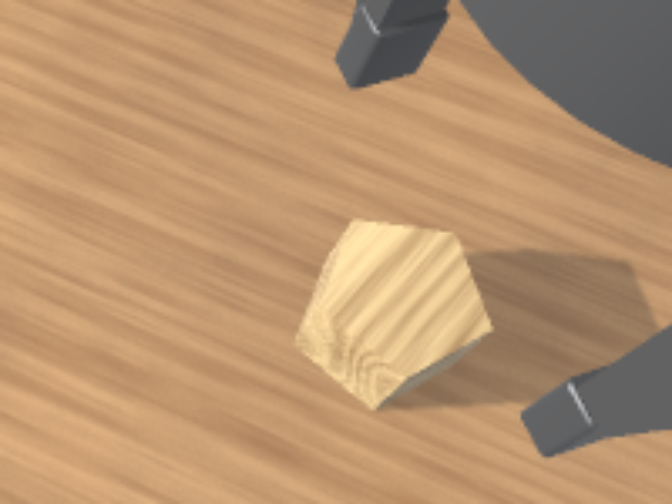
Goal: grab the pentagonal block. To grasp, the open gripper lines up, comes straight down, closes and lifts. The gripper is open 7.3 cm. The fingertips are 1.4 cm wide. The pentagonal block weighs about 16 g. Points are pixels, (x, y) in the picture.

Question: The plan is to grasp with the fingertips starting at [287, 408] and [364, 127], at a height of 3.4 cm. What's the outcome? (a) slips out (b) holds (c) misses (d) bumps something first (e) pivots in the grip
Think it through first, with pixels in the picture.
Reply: Way in: clear.
Between the pads: nothing. They close 0.6 cm short of it.
Answer: c
